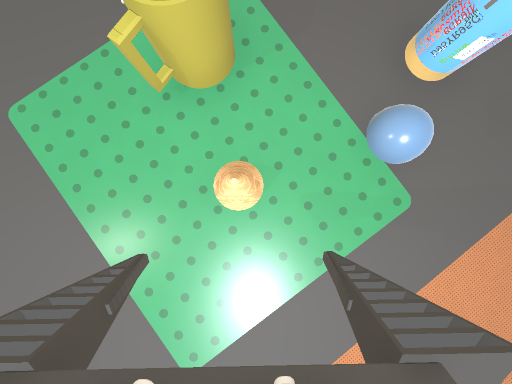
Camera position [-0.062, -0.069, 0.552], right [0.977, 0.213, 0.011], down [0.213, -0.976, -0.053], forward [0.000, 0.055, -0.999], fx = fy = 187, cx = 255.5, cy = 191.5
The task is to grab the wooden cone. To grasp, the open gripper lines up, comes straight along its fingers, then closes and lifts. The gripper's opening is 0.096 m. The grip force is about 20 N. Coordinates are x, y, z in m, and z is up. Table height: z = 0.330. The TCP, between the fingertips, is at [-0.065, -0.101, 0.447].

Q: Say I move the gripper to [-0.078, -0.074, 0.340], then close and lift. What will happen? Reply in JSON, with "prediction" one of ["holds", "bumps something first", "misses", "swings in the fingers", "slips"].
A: {"prediction": "slips"}

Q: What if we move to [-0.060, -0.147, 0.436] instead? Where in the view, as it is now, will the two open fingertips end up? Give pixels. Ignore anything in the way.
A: [147, 331] and [309, 328]

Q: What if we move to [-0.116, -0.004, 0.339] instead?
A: [177, 136] and [261, 136]

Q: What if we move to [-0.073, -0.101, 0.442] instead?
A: [138, 252] and [305, 249]

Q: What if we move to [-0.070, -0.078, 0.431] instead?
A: [163, 213] and [312, 211]

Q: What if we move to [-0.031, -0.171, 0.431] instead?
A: [189, 376] and [345, 372]

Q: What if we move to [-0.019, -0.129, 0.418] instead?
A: [226, 299] and [363, 297]

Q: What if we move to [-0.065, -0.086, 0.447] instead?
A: [155, 230] and [328, 228]

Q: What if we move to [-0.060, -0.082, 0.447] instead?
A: [165, 224] and [337, 222]
